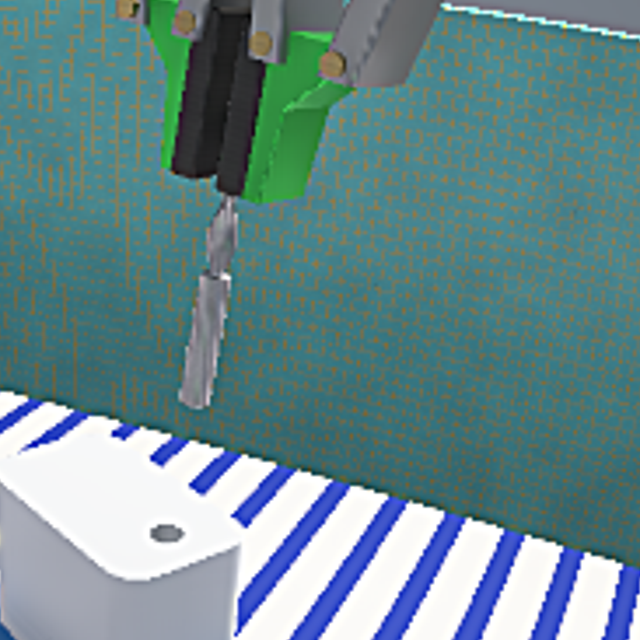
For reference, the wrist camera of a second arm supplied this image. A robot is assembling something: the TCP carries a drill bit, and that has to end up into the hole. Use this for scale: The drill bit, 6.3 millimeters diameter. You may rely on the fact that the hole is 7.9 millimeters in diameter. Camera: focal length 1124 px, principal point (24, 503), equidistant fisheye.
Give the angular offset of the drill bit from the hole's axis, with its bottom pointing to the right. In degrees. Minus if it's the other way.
-7
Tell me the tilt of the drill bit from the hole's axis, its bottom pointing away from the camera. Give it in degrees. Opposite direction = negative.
-5
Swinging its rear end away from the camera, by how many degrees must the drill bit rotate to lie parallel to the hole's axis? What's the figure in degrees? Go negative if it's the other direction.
-5
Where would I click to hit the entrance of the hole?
(166, 533)
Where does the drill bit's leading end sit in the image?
(193, 403)
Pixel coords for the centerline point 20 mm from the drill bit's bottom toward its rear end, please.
(209, 312)
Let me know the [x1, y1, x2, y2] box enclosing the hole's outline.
[148, 524, 184, 543]
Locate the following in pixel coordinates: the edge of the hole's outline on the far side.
(167, 524)
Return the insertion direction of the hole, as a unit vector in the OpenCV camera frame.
[0.03, 0.86, 0.51]
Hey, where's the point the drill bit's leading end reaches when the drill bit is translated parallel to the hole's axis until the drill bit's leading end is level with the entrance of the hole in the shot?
(187, 526)
